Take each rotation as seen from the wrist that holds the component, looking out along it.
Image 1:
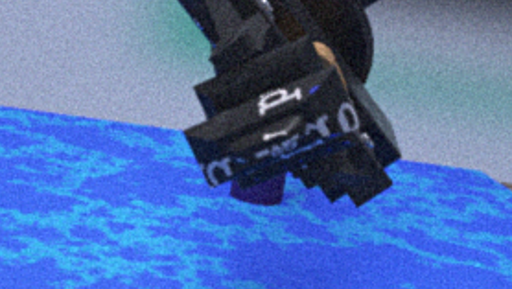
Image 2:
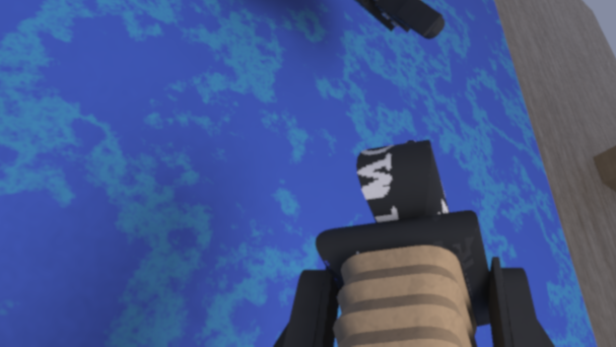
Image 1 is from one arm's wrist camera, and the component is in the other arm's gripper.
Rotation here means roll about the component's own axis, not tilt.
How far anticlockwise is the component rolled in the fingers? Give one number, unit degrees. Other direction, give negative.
+12

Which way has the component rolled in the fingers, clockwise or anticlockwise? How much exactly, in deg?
12° anticlockwise

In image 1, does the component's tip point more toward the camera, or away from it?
toward
